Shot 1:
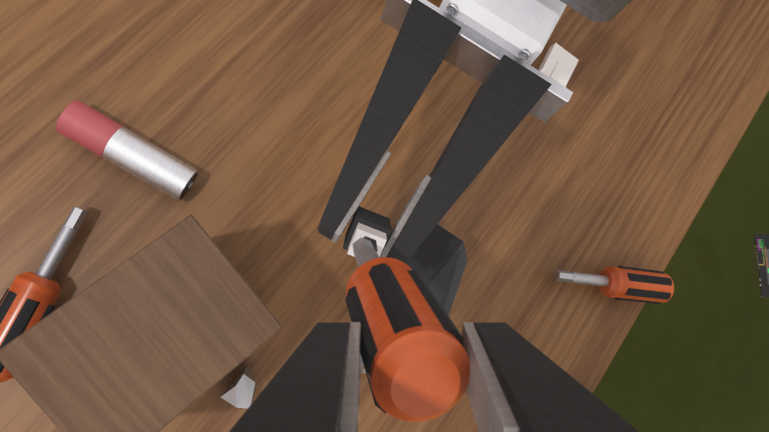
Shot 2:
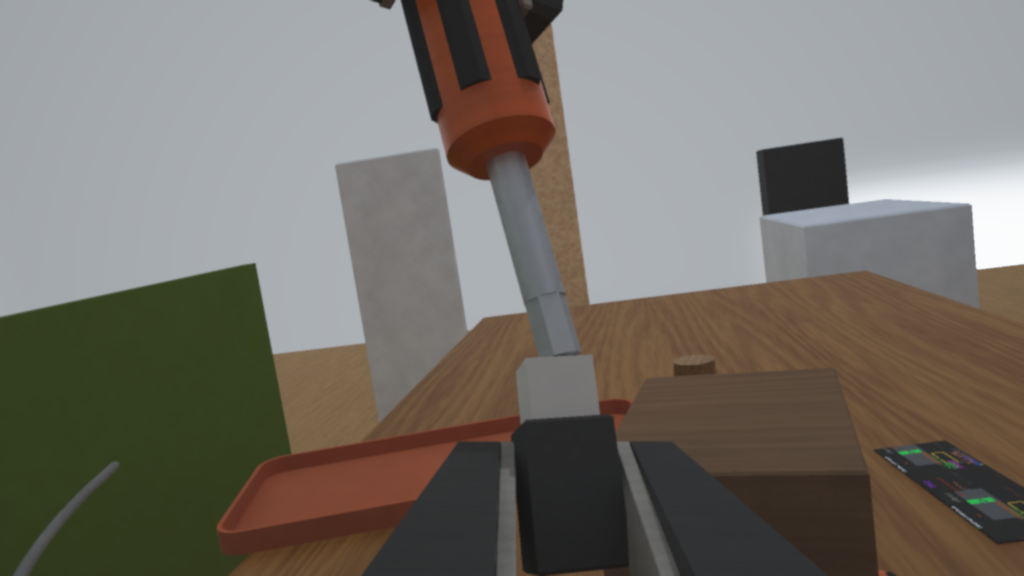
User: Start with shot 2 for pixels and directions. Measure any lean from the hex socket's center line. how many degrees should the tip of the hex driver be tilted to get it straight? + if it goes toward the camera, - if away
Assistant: +3°

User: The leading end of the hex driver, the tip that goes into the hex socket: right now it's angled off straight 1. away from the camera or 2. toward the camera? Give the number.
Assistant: 1

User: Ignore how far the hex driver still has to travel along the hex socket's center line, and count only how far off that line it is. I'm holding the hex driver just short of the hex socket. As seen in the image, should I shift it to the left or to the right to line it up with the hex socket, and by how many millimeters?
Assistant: To the left, 1 mm

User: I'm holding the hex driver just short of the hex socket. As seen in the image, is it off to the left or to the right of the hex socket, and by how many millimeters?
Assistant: To the right, 1 mm

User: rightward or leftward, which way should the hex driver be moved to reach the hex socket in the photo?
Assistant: leftward

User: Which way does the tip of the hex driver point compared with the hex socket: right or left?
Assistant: Right

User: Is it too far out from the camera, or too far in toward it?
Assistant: Too far out from the camera, 1 mm.
